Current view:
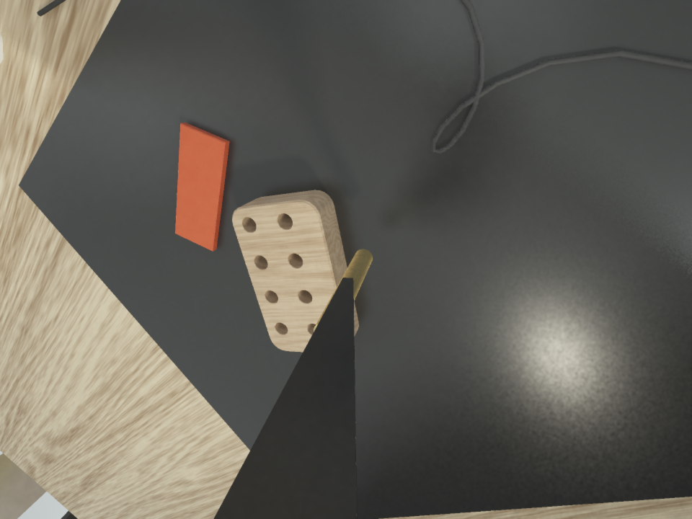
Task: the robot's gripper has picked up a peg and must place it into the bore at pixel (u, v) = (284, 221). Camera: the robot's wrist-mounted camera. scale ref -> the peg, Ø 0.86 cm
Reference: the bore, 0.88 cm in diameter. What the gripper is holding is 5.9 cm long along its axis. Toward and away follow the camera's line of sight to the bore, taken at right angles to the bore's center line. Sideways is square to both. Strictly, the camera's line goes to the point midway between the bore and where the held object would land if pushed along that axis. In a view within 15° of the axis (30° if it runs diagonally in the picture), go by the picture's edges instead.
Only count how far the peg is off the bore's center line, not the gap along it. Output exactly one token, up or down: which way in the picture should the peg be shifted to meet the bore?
up
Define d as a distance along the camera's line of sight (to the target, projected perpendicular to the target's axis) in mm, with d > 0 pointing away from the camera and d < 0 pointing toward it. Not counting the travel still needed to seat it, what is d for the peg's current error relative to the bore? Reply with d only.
-24
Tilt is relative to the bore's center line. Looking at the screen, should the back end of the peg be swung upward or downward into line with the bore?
upward
